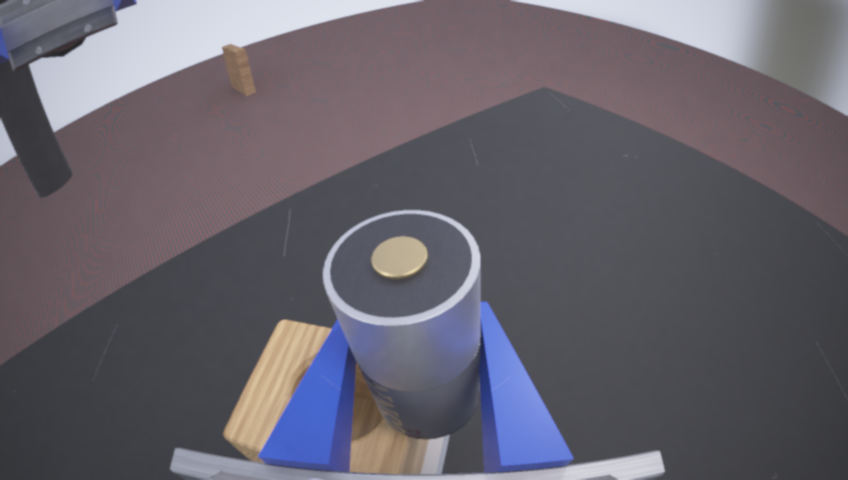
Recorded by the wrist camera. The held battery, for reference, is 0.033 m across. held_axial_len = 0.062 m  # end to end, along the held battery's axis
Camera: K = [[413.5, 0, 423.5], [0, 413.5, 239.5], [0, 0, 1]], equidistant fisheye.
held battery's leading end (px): (428, 392)
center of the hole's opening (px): (338, 393)
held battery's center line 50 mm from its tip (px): (406, 293)
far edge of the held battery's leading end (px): (412, 352)
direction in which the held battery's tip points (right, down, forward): [0.10, 0.73, 0.67]
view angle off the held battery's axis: 26.9°
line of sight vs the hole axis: 30.7°
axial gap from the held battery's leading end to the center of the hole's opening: 2 mm
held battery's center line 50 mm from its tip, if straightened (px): (416, 290)
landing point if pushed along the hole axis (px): (428, 395)
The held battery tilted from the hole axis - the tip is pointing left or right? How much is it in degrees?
right, 2.6°
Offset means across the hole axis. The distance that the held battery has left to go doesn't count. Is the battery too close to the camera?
Yes.
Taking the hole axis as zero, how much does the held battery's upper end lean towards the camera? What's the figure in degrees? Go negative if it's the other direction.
0.1
